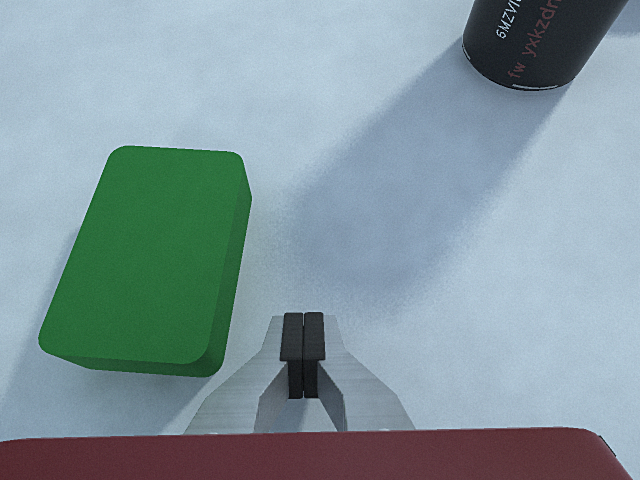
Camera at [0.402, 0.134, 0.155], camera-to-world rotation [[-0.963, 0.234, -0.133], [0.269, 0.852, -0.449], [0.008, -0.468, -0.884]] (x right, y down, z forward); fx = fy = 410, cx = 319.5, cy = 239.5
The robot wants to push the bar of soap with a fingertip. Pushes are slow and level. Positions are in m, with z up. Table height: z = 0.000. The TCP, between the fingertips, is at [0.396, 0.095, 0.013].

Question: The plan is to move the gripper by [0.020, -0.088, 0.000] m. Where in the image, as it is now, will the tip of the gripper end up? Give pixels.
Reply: [211, 152]

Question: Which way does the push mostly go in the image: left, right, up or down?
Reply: up

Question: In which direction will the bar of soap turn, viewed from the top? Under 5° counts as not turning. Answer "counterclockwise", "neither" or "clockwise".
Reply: counterclockwise
